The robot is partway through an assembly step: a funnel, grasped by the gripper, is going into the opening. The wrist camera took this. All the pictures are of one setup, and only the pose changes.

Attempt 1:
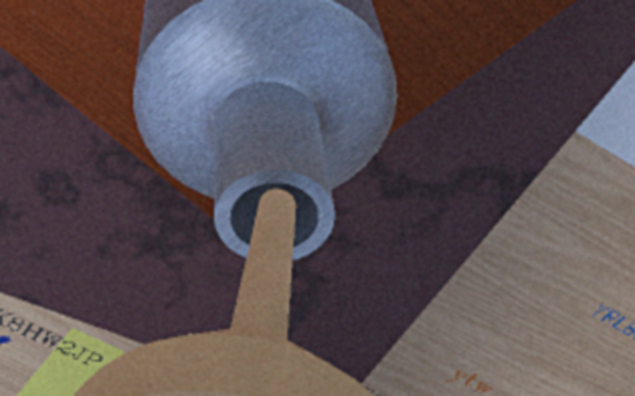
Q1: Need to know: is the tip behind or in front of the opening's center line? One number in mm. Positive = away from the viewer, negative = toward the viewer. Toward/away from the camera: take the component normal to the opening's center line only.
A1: -7.8
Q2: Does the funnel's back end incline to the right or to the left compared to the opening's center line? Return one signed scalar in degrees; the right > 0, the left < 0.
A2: -7
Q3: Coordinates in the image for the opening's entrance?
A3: [274, 217]
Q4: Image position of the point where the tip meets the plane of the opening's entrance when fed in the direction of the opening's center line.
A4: [275, 188]
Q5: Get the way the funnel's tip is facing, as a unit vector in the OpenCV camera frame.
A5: [0.18, -0.30, 0.94]
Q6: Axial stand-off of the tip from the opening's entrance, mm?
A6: 5.4 mm

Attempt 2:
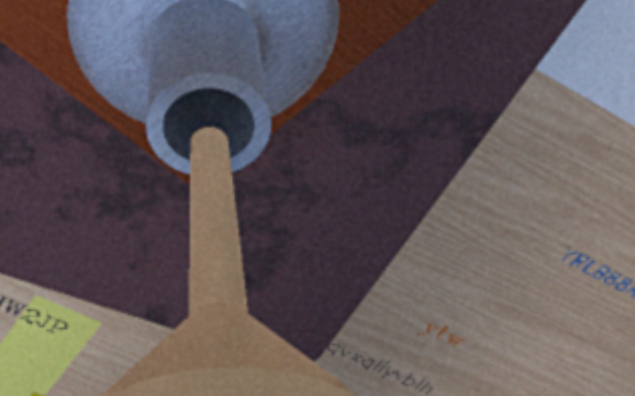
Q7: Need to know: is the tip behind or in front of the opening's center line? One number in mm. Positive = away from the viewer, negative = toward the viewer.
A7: 0.0
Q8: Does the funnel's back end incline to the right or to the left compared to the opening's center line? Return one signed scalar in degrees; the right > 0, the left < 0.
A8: 0
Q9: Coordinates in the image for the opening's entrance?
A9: [208, 126]
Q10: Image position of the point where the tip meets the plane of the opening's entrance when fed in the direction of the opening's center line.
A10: [208, 126]
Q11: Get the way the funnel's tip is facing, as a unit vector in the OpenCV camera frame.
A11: [0.01, -0.48, 0.88]
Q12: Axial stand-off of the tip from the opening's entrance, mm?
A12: 5.4 mm

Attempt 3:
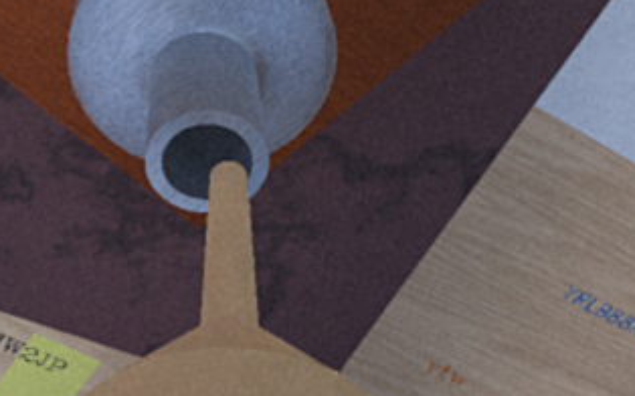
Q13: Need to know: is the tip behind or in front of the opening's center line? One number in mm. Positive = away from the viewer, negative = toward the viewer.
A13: 1.5
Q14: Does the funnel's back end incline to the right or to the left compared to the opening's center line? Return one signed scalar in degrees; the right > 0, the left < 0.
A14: -2
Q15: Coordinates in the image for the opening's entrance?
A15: [207, 162]
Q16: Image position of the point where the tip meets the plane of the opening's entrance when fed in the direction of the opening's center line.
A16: [227, 167]
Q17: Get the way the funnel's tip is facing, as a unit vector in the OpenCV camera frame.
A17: [0.06, -0.38, 0.92]
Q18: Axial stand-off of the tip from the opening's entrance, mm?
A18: 3.4 mm

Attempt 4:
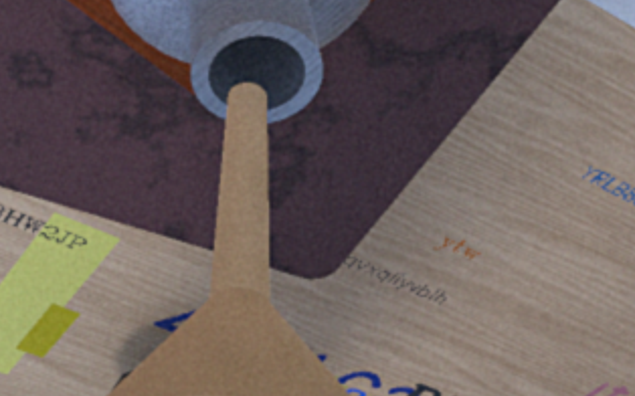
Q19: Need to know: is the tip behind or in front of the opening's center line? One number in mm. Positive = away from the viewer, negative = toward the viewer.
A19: 2.1
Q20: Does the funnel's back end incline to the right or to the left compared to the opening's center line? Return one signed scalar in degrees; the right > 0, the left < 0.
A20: -5
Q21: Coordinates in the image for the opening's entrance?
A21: [256, 74]
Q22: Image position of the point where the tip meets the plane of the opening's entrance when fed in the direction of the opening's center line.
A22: [246, 84]
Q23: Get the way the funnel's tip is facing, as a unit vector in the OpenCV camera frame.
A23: [0.09, -0.61, 0.79]
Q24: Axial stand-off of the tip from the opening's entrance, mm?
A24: 3.9 mm

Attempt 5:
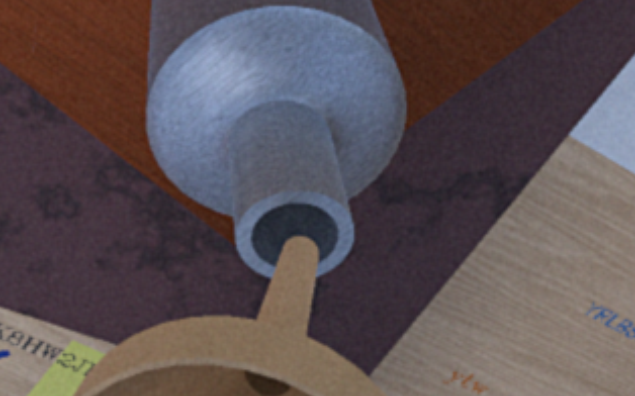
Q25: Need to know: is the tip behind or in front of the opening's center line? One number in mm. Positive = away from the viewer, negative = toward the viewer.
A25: -3.5
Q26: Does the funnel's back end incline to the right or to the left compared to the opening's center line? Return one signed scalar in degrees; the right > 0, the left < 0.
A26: -10
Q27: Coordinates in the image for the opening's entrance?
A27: [294, 236]
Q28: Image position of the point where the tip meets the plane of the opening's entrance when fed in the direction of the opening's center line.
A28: [295, 224]
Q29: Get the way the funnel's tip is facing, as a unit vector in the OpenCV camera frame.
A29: [0.24, -0.17, 0.96]
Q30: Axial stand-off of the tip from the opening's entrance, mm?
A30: 8.9 mm

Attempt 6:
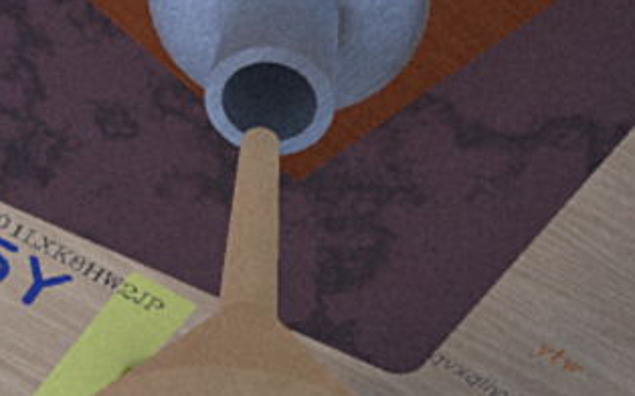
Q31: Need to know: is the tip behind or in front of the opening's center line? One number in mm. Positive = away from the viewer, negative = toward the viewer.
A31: 7.6
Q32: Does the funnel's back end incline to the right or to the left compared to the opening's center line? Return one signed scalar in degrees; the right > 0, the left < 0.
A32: 3
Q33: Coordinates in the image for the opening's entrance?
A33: [268, 102]
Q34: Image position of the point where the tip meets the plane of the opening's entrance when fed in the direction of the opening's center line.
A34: [261, 133]
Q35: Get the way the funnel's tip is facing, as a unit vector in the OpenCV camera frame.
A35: [0.13, -0.48, 0.87]
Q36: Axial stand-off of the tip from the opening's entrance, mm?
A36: 3.2 mm

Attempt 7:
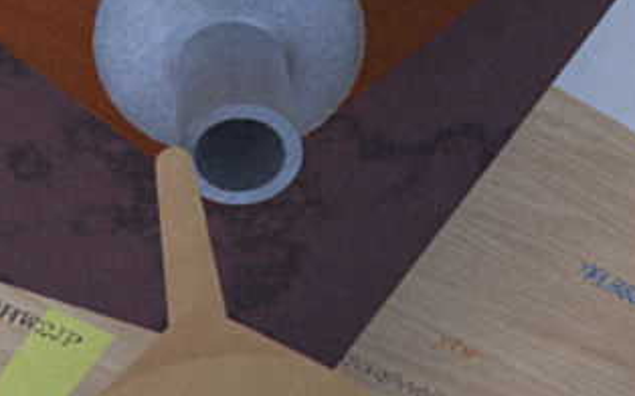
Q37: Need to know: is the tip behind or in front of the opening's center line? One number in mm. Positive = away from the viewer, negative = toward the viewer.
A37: -1.2
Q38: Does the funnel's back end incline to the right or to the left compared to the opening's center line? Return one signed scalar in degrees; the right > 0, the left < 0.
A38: 5
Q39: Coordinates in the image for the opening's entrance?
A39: [239, 155]
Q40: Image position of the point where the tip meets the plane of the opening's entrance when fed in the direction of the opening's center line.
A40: [174, 153]
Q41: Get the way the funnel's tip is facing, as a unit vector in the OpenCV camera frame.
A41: [-0.08, -0.42, 0.90]
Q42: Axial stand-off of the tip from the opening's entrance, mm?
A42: 3.0 mm

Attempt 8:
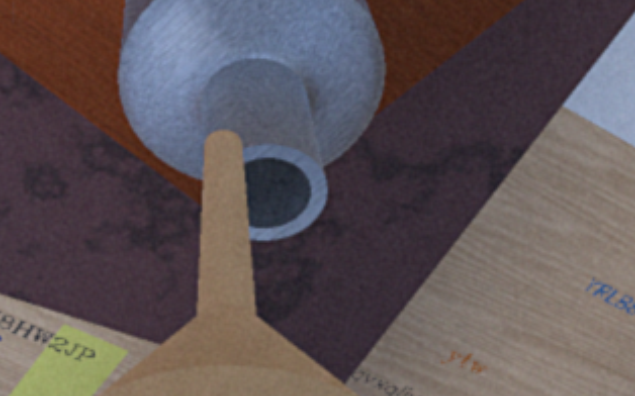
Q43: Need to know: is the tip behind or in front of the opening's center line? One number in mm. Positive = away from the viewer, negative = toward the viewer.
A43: -15.3
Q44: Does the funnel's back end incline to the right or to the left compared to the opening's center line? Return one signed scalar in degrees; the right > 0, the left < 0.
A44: -2
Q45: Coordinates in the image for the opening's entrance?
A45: [266, 193]
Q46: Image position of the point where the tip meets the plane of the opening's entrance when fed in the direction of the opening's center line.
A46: [222, 137]
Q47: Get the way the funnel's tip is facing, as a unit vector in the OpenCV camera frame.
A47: [0.04, -0.48, 0.88]
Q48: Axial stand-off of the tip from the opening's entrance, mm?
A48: 2.5 mm
